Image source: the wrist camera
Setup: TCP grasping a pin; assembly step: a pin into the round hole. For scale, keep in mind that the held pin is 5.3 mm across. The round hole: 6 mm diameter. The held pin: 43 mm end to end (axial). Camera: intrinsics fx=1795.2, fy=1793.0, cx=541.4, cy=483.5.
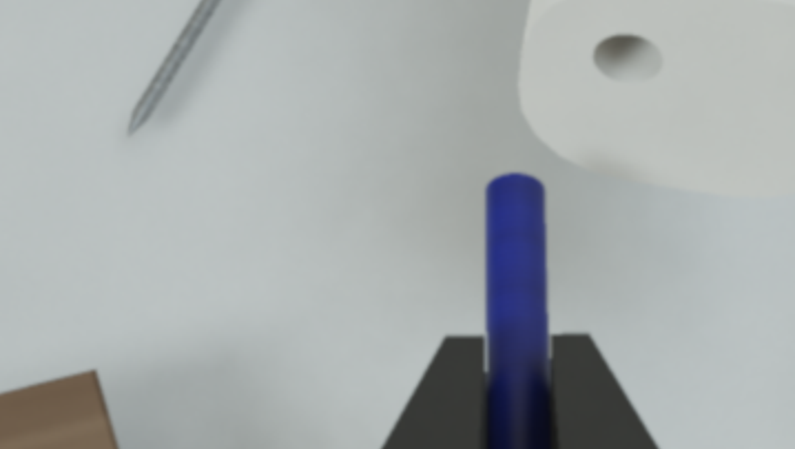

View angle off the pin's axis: 53°
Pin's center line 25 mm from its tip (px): (518, 439)

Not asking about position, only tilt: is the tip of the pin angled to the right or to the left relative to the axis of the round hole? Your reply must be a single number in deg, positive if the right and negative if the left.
-9

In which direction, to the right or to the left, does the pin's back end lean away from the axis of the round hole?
Right
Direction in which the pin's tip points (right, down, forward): [-0.02, -0.88, 0.47]
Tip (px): (515, 191)
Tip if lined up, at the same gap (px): (618, 127)
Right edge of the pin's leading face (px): (545, 192)
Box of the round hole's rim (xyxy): [592, 34, 663, 83]
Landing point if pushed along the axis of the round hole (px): (526, 125)
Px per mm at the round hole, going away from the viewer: 8.2
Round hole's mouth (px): (627, 59)

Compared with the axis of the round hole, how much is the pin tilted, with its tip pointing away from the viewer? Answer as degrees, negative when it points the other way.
0
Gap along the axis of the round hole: 7.6 mm

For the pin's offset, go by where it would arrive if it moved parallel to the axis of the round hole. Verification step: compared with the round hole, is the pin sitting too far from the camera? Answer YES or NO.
YES

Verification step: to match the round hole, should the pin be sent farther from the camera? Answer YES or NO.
NO
